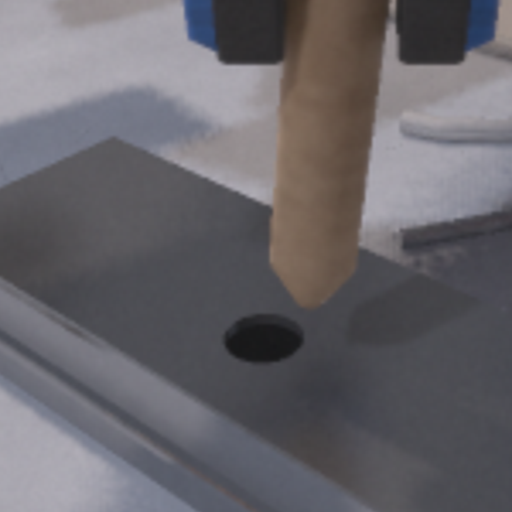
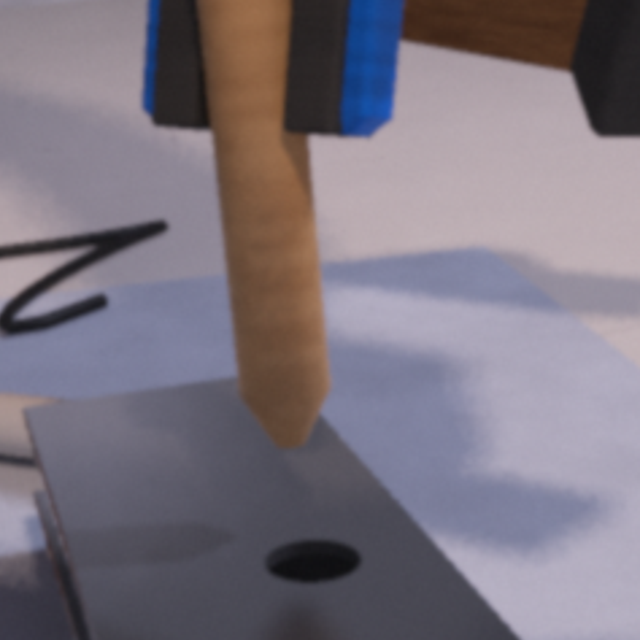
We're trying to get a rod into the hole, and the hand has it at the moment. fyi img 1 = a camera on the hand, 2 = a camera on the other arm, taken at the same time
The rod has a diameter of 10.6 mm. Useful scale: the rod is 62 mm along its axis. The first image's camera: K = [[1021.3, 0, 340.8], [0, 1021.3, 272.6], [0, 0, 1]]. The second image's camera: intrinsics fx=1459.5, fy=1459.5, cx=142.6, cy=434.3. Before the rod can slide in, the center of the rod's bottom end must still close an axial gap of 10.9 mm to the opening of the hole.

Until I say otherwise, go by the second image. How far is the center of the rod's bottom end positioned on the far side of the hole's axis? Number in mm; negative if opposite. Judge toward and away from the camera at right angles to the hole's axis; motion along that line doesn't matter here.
8.8
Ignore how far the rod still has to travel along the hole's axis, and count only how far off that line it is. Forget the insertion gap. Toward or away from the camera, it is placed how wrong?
Too far away from the camera
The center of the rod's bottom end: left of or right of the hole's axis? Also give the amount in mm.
1.8 mm left
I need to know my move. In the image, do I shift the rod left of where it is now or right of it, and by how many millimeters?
Right of it, 1.8 mm
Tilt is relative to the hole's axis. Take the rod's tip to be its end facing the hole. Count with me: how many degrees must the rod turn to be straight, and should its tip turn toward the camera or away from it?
6 degrees, away from the camera.
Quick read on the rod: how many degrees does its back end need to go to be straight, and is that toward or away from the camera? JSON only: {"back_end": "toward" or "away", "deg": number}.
{"back_end": "toward", "deg": 6}
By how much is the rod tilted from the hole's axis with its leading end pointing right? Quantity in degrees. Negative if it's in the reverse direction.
2
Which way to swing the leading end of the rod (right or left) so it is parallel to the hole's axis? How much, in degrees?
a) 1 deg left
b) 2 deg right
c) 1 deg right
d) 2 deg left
d
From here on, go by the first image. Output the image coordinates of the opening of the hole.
(263, 337)
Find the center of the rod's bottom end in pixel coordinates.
(309, 299)
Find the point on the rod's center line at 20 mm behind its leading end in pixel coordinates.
(322, 165)
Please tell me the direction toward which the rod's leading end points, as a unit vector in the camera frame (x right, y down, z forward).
[-0.09, 0.78, 0.62]
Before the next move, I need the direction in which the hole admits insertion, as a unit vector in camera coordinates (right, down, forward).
[0.00, 0.82, 0.57]
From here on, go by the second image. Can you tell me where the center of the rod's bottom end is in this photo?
(290, 444)
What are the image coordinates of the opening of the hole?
(312, 560)
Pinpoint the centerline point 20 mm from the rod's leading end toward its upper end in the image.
(273, 274)
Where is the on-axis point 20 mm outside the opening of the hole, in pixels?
(303, 395)
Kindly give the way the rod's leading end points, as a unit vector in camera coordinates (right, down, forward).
[0.12, 0.96, 0.25]
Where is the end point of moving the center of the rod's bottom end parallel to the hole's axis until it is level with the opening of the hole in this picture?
(295, 528)
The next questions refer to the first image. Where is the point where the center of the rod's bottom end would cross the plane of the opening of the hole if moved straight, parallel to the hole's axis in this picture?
(310, 366)
